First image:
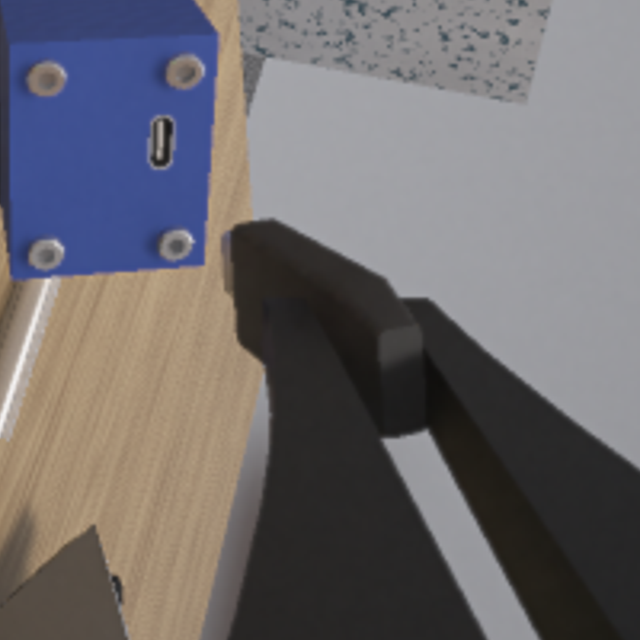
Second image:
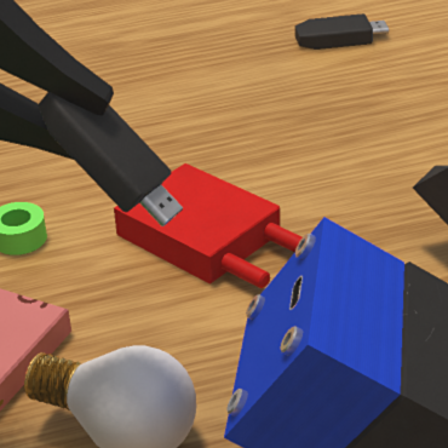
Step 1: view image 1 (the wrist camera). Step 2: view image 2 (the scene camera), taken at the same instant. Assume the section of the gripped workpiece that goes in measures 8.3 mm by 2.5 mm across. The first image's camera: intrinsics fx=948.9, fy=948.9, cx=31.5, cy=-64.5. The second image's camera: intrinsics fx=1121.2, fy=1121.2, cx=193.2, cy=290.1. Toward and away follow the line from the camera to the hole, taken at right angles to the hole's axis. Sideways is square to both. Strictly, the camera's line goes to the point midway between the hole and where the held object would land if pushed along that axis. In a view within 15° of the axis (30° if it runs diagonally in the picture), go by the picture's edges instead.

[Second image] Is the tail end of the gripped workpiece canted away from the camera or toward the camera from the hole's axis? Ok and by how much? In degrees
11 degrees away
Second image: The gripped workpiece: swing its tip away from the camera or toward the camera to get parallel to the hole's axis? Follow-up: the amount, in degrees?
11 degrees away
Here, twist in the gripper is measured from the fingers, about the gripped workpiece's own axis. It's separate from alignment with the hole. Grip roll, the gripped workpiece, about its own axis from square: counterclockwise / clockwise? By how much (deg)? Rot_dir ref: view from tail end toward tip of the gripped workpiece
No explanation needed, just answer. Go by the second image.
4 degrees counterclockwise
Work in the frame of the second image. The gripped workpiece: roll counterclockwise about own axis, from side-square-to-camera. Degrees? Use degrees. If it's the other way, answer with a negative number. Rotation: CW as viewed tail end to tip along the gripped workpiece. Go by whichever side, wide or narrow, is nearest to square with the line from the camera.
-35
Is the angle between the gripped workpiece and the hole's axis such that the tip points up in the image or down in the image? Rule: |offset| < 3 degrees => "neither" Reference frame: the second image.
down
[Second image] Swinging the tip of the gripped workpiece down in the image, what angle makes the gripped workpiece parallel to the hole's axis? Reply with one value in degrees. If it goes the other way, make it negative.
-18
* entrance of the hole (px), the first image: (161, 142)
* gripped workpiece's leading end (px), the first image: (230, 262)
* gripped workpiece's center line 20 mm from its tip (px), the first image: (315, 321)
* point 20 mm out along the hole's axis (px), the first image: (196, 217)
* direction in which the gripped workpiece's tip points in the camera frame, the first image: [-0.25, 0.02, 0.97]
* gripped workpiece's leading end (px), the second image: (173, 217)
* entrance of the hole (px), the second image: (296, 292)
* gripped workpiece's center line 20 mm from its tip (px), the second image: (105, 146)
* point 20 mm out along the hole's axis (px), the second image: (213, 247)
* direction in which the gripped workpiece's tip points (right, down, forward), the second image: [0.69, 0.73, 0.02]
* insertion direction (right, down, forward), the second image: [0.86, 0.46, 0.20]
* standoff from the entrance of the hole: 30 mm
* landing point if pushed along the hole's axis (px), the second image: (299, 287)
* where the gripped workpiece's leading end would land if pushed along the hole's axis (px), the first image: (170, 139)
